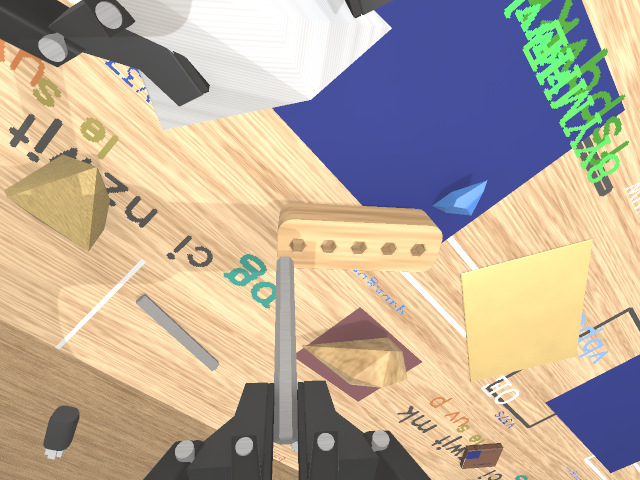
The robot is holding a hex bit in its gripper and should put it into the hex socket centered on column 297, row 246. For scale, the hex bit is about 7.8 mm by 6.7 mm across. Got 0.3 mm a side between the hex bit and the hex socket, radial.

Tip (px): [285, 260]
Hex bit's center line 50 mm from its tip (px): [285, 369]
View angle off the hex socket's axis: 29.6°
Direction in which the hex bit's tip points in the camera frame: [-0.08, -0.72, 0.69]
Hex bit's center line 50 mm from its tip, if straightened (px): [280, 343]
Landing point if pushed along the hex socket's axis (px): [286, 240]
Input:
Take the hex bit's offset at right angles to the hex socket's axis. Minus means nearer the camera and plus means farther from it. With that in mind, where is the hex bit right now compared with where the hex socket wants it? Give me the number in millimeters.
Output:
-3.4 mm
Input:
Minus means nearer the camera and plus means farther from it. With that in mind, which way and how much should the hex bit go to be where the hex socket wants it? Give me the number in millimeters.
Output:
+3.4 mm
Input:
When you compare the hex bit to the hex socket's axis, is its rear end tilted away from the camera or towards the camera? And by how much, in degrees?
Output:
Away, 17.2°
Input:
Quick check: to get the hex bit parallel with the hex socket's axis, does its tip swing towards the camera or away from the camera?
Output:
Away
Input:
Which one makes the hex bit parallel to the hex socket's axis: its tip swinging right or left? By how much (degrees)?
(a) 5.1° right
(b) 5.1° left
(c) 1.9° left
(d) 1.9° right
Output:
d
